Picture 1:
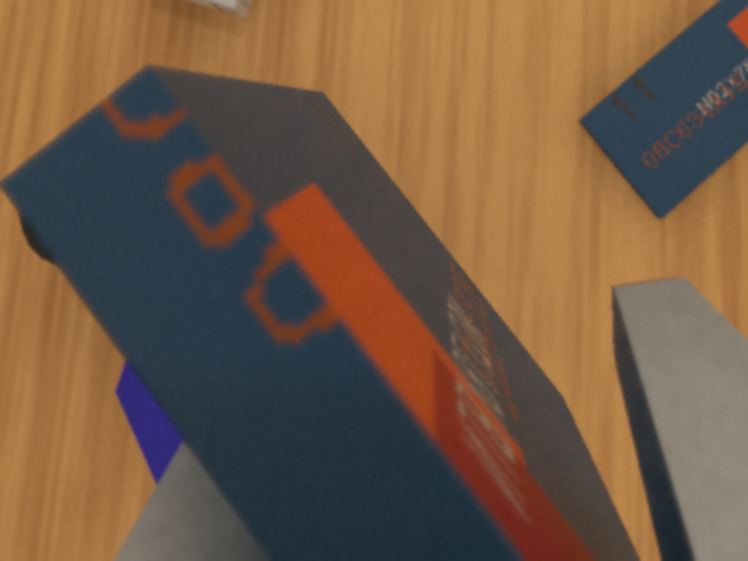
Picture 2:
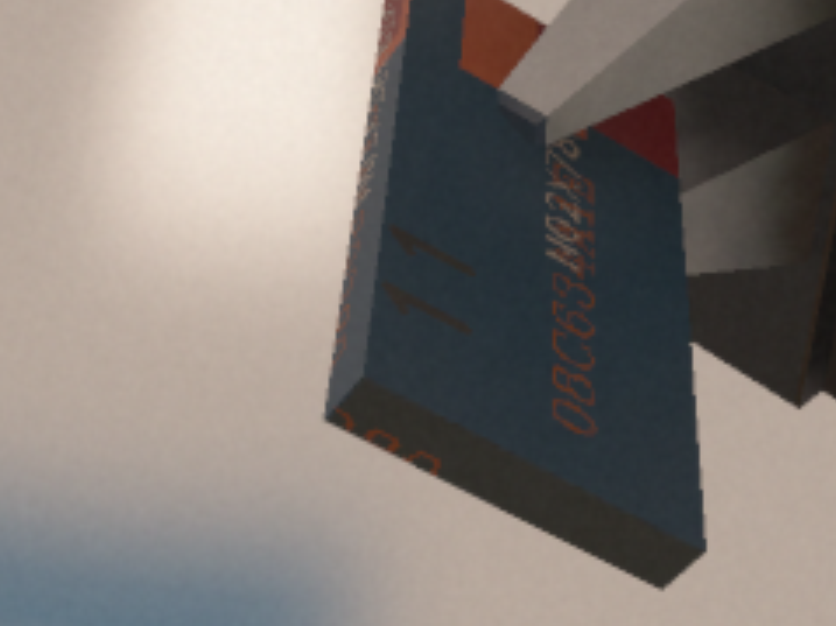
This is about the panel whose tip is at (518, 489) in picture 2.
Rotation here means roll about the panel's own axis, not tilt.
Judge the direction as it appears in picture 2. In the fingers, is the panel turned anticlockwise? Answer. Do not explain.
No
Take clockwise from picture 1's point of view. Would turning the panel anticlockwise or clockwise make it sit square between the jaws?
Clockwise
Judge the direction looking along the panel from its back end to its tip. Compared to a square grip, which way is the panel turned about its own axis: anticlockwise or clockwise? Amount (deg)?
Anticlockwise, 31.9 deg
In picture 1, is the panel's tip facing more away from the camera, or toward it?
Away
